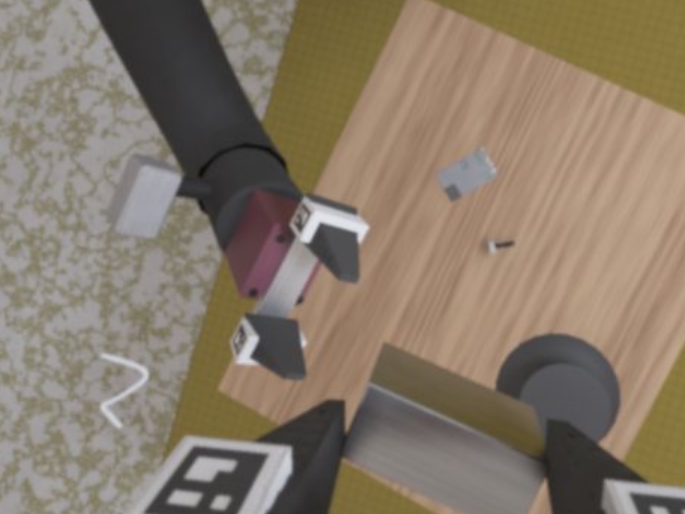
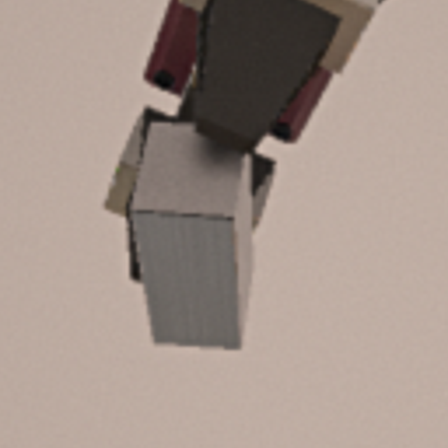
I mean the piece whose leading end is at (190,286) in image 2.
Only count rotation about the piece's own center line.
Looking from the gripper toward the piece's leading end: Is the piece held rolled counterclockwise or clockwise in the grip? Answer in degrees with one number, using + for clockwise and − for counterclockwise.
+20
